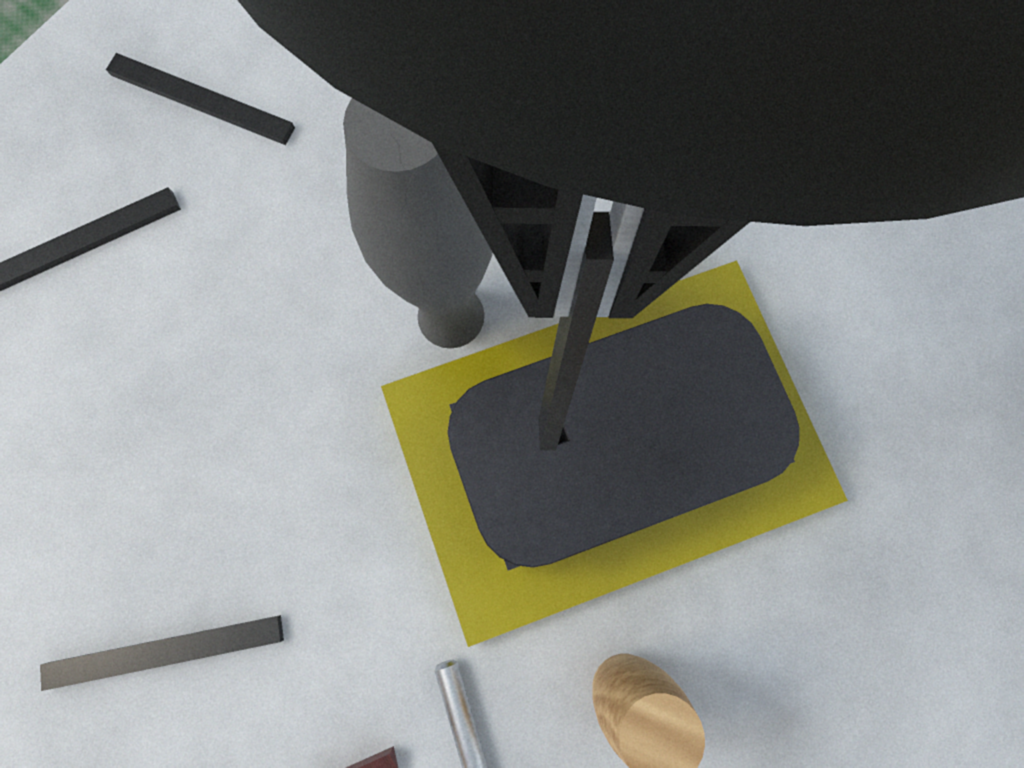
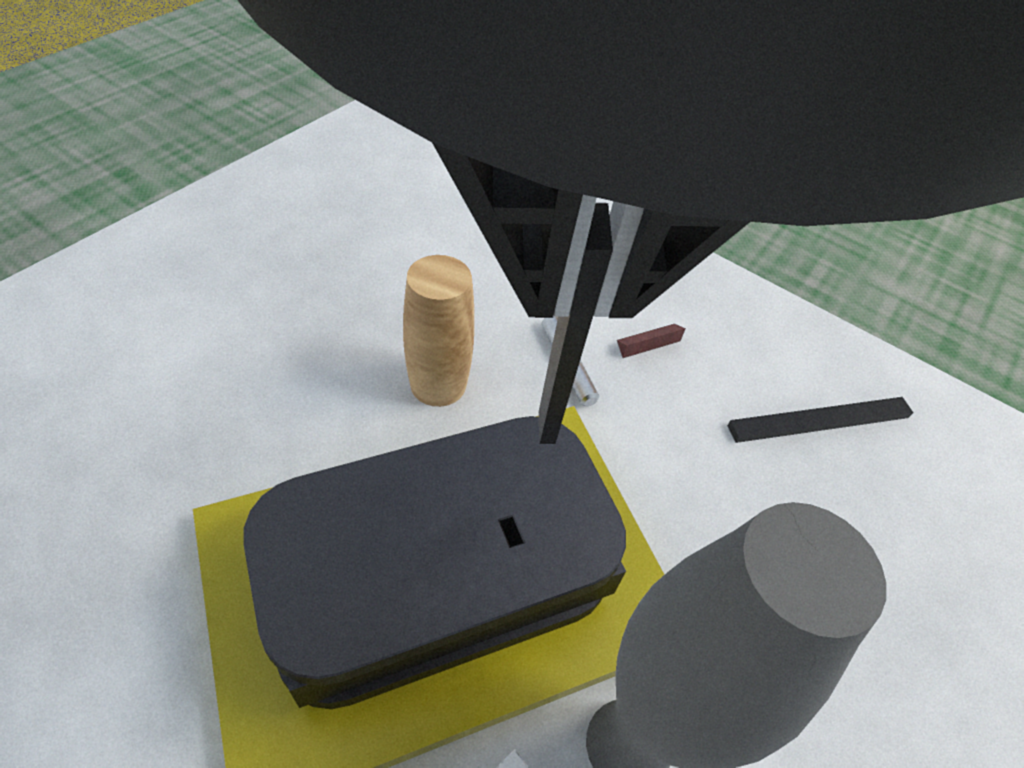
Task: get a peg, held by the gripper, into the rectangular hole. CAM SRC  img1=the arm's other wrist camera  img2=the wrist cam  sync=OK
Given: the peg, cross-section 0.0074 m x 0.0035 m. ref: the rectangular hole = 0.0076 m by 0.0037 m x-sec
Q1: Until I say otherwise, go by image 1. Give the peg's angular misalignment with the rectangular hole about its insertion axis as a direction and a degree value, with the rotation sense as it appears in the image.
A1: clockwise 19 deg

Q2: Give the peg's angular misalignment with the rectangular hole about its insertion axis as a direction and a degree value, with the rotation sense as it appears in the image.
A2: clockwise 19 deg

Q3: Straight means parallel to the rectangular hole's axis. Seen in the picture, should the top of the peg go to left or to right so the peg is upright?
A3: left

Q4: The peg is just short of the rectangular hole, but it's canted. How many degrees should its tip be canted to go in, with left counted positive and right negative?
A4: -3°

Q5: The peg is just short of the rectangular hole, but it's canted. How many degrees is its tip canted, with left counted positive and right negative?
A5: +3°

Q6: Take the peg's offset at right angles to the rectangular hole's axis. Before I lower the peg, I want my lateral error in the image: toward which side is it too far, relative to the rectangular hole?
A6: The left.

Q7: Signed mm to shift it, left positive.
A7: -5 mm

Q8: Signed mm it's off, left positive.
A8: 5 mm

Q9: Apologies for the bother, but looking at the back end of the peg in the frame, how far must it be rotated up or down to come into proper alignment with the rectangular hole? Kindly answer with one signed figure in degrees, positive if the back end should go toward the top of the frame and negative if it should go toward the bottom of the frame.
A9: -13°

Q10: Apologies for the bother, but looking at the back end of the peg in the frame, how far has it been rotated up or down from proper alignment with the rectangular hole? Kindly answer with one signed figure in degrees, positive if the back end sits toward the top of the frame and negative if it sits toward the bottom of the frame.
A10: +13°

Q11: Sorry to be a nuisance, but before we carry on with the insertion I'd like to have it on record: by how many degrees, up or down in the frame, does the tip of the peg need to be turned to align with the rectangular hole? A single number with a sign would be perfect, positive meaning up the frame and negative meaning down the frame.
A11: +13°

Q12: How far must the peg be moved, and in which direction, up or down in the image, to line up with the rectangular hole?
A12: 6 mm up

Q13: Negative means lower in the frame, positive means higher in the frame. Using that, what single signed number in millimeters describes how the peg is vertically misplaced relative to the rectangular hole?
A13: -6 mm

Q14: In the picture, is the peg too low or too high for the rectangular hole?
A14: It's too low in the picture.
